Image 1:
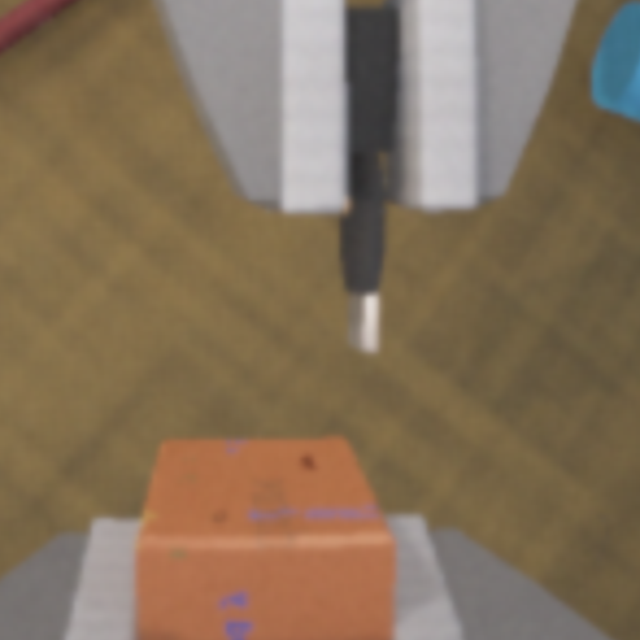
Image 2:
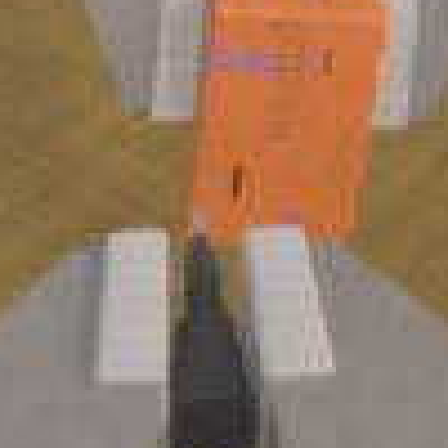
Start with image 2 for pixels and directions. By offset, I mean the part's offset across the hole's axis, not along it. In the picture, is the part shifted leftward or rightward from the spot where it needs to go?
It's shifted leftward.
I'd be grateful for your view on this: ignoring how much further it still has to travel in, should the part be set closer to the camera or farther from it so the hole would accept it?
farther
